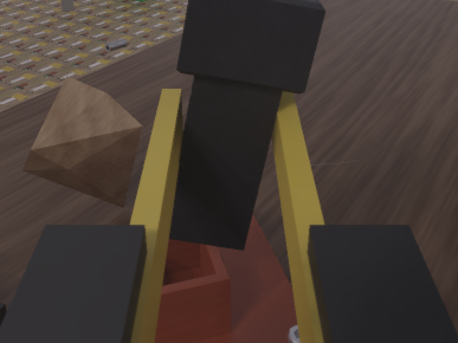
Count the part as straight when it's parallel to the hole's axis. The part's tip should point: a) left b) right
b
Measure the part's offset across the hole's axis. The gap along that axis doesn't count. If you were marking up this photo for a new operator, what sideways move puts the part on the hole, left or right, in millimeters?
Left, 9.7 mm
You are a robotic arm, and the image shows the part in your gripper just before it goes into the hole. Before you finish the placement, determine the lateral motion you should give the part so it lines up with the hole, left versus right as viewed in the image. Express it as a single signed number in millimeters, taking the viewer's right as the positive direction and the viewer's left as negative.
-9.7 mm
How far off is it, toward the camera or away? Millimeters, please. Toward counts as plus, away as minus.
+8.6 mm
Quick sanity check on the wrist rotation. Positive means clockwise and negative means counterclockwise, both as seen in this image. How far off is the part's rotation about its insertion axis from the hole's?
16°
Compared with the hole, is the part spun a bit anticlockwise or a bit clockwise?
clockwise
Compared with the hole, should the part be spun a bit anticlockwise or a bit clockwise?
anticlockwise
